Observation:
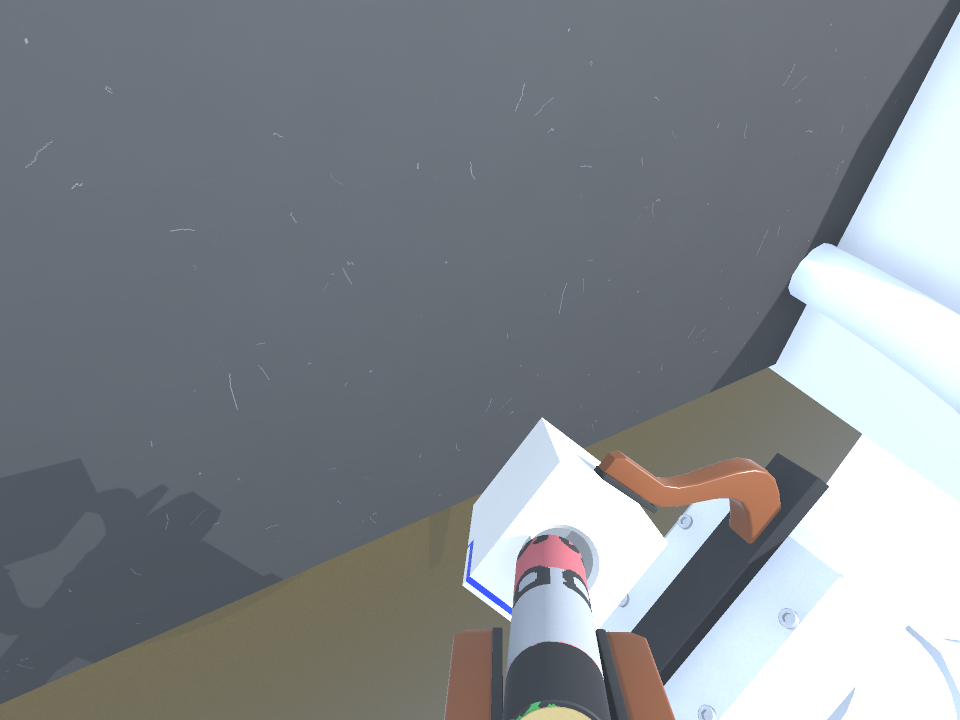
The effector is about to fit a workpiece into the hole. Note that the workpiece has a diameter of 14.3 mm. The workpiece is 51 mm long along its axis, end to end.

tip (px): (549, 566)
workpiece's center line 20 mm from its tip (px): (552, 619)
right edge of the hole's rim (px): (593, 557)
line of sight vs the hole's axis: 26°
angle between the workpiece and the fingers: 8°
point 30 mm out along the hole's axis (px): (578, 648)
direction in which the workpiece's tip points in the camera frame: [0.09, -0.08, 0.99]
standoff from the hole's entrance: 2.2 mm
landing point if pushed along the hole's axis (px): (548, 561)
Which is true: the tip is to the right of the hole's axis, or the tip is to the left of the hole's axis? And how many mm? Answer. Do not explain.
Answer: 2.0 mm left
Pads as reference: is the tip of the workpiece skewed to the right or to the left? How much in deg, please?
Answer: 4° right
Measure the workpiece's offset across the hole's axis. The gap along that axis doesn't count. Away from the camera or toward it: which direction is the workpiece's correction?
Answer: Away from the camera.
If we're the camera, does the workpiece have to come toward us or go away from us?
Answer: away from us
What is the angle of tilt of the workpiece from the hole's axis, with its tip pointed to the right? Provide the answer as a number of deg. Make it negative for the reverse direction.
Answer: 4
